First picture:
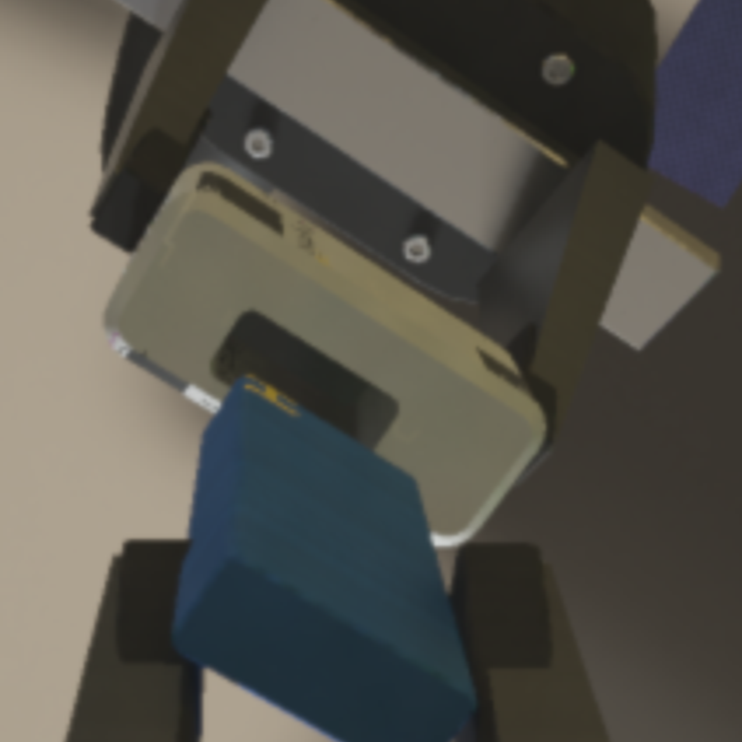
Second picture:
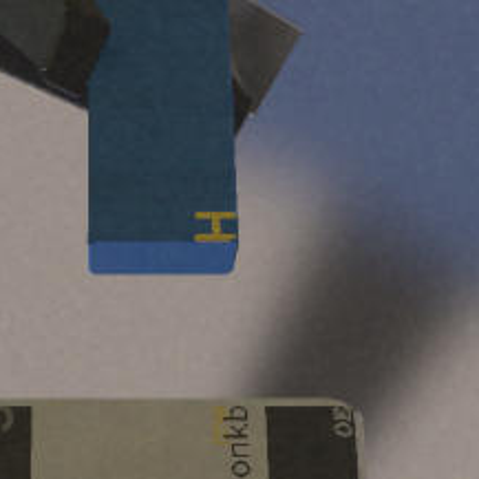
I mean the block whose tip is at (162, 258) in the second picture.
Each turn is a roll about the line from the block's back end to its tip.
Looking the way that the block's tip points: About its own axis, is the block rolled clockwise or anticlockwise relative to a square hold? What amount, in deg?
Clockwise, 31.7°

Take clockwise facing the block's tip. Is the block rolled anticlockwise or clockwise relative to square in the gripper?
Anticlockwise

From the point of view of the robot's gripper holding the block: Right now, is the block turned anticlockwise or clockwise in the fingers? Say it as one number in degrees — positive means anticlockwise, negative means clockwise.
-31.7

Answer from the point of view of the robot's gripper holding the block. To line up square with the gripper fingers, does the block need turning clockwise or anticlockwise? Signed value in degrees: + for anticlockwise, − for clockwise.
31.7

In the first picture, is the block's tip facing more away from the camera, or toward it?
Away
